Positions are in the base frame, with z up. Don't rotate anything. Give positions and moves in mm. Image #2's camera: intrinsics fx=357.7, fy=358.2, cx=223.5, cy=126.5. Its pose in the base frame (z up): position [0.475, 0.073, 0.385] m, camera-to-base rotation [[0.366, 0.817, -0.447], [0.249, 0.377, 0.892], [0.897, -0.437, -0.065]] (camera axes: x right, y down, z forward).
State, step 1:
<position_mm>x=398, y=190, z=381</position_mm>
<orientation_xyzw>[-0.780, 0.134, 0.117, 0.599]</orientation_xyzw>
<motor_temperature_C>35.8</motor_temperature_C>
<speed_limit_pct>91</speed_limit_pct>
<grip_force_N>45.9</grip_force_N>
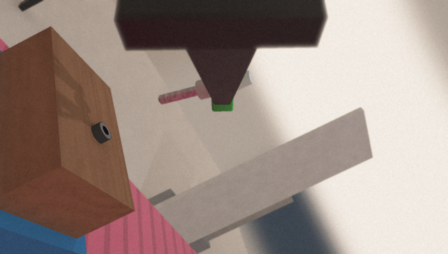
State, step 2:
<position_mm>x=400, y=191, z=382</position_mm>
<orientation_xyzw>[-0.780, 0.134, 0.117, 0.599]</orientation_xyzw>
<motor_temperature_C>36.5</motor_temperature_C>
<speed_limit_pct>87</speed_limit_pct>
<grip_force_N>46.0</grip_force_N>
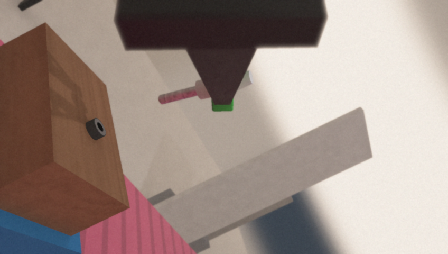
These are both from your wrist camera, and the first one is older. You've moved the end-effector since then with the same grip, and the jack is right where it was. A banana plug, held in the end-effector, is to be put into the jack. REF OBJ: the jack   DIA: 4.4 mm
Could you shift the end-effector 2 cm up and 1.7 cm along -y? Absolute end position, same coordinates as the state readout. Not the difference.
x=400, y=174, z=402
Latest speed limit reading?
87%
